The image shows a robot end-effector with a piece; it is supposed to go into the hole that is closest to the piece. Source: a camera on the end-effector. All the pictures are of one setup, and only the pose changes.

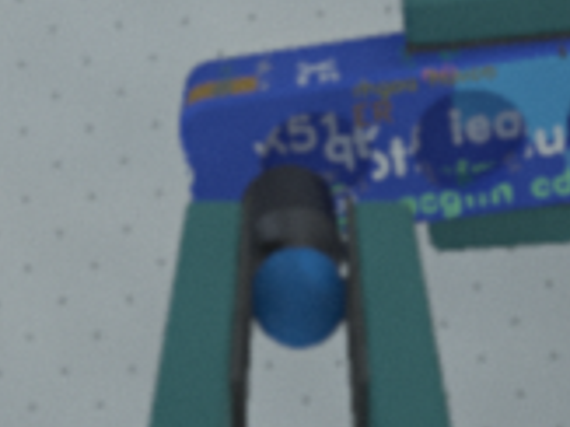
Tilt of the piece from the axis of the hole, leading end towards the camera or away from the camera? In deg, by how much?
towards, 0.2°
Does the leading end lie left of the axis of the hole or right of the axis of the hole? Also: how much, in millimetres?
left, 4.4 mm

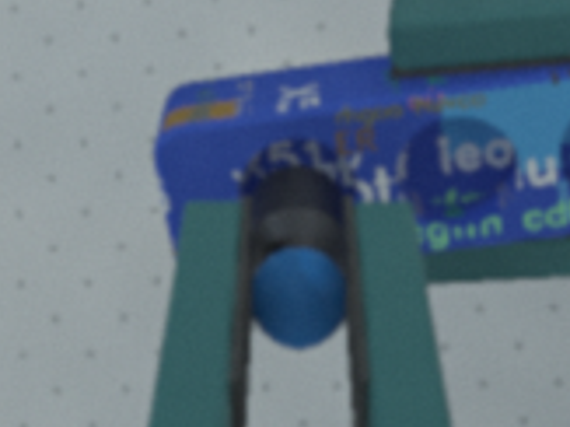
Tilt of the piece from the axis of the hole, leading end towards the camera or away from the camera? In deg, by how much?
0.0°
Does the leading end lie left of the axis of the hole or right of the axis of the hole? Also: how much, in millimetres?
0.0 mm

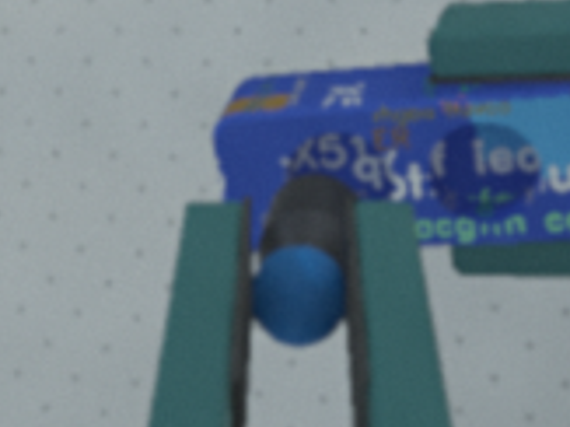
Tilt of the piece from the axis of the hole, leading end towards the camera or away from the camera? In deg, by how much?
away, 5.0°

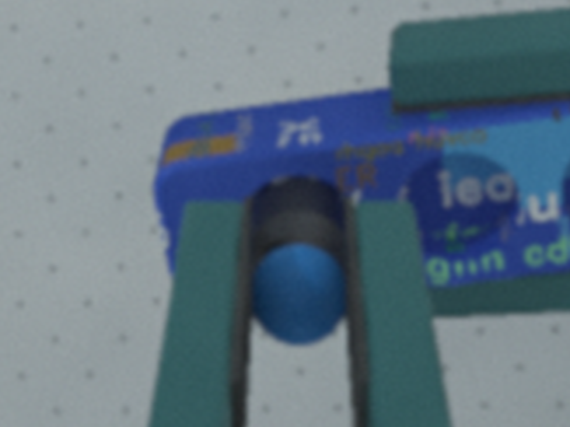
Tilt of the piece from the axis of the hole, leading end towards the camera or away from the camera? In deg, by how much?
away, 6.4°
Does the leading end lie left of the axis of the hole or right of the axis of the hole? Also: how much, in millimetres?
0.0 mm

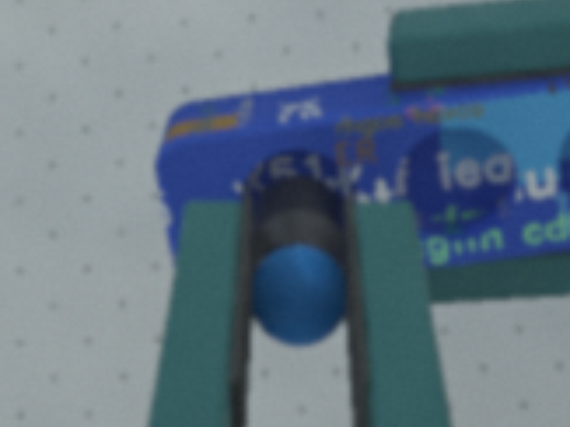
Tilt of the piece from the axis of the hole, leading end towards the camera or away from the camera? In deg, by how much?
away, 0.2°
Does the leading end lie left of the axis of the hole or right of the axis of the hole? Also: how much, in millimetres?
0.0 mm

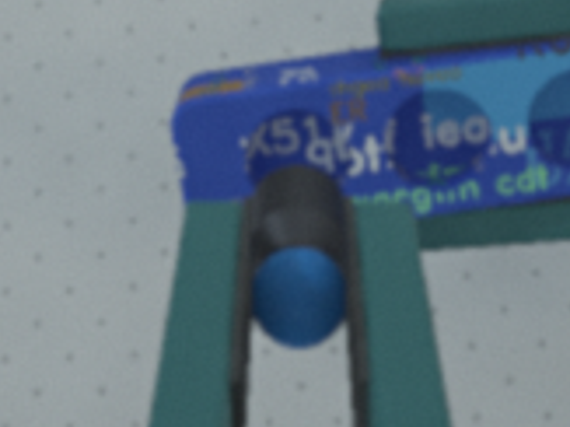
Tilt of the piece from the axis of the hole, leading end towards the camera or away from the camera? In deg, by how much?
towards, 7.0°
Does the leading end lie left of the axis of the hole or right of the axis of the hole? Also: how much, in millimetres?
right, 0.1 mm

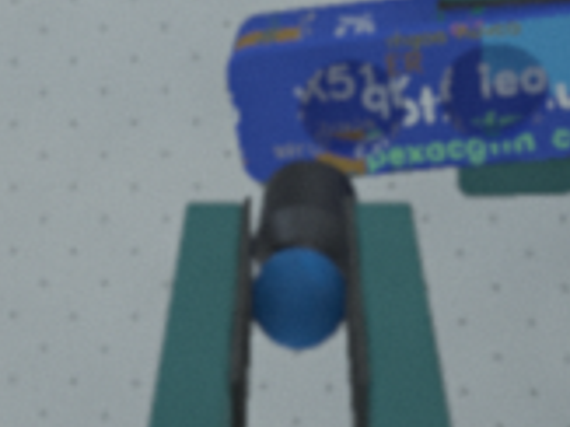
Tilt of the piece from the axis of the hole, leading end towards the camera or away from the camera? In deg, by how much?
towards, 3.2°
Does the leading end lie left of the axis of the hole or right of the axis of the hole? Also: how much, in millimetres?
left, 4.7 mm

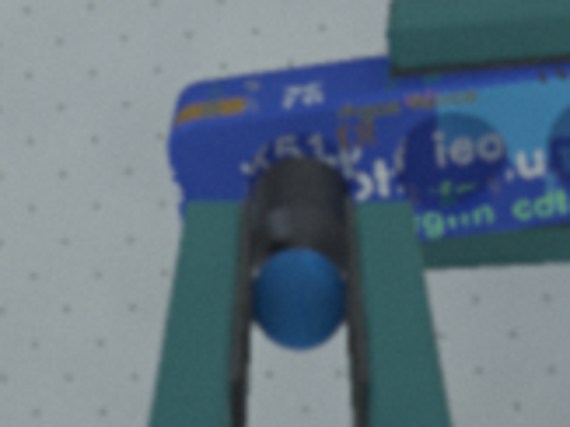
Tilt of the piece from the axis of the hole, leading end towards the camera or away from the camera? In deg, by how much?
towards, 5.1°
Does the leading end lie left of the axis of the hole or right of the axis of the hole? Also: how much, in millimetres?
left, 0.1 mm
